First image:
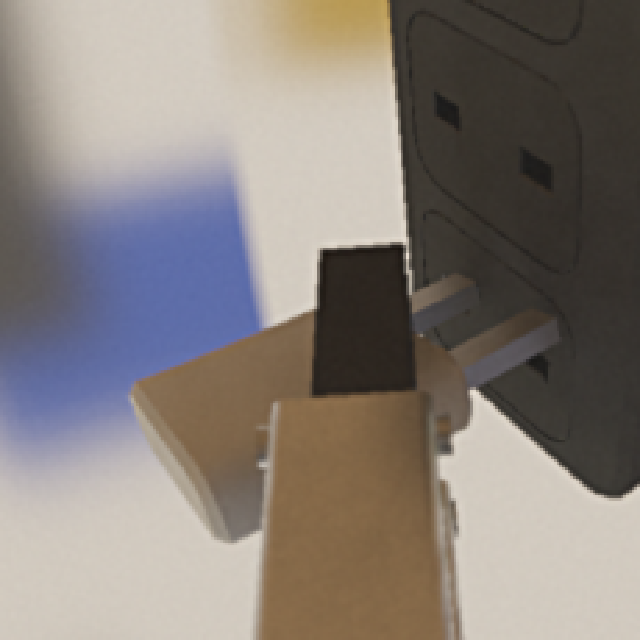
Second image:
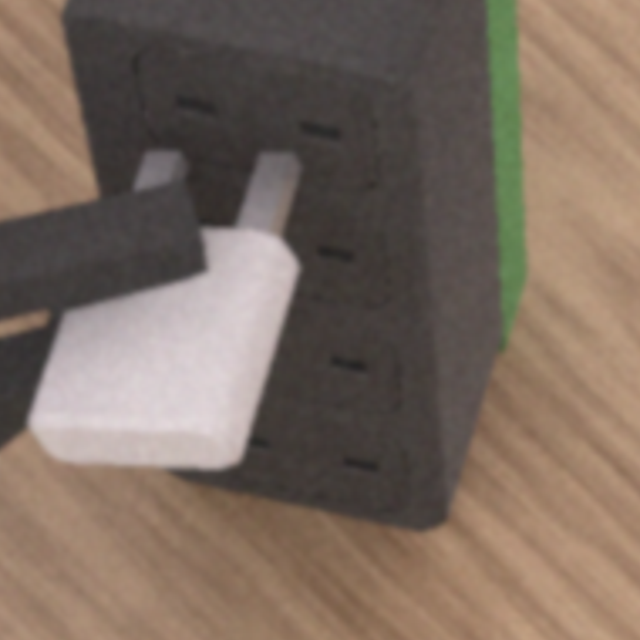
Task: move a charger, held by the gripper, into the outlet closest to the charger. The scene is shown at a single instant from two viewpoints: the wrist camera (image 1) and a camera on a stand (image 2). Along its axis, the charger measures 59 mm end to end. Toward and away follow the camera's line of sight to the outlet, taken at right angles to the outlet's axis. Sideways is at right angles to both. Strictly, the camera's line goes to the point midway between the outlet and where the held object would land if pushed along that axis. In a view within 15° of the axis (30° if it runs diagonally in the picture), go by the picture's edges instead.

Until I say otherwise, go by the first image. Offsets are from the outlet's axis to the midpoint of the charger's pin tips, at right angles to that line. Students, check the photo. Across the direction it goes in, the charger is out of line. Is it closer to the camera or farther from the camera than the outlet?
Closer

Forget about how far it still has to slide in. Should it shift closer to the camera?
No

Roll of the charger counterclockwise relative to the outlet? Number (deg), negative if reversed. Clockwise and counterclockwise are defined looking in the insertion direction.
18

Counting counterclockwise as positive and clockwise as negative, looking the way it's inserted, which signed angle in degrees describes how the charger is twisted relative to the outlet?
18°

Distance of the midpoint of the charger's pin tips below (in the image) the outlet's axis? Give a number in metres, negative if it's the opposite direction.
-0.0023

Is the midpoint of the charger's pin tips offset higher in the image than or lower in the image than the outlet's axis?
higher

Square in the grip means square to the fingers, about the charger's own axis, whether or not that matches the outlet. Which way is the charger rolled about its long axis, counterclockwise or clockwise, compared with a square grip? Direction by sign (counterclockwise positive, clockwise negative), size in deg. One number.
18

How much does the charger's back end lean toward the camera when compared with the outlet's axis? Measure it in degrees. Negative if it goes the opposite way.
-1

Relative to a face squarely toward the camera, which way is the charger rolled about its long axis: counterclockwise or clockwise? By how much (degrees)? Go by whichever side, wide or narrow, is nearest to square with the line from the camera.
31 degrees clockwise

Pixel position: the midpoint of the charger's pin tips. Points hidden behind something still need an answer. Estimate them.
(507, 303)

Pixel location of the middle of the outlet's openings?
(493, 326)

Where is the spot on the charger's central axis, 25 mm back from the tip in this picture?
(374, 370)

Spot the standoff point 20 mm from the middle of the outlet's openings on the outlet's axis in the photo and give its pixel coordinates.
(395, 377)

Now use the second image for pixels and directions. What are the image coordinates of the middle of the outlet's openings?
(257, 120)

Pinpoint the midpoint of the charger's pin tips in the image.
(224, 156)

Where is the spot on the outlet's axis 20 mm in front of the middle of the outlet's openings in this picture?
(224, 217)

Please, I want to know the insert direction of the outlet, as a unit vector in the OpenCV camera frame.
[0.24, -0.89, 0.39]

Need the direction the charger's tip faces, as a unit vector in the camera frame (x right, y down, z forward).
[0.22, -0.89, 0.41]

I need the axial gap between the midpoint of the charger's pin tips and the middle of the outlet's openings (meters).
0.0018

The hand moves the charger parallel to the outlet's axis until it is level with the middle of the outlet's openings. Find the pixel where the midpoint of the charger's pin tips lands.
(227, 148)

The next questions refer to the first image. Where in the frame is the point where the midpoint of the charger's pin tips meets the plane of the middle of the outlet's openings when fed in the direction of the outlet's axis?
(515, 299)

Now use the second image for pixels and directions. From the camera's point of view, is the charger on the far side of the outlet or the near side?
The far side

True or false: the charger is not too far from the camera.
False
